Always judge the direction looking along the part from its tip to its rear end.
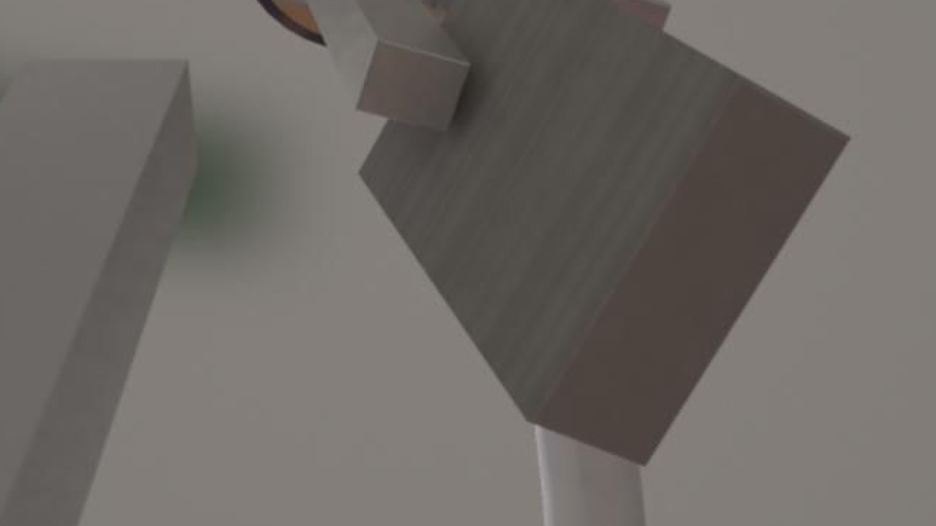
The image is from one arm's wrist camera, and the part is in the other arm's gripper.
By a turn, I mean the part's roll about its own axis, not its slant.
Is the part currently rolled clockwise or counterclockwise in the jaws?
Clockwise
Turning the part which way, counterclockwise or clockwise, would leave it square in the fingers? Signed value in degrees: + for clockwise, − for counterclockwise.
-12
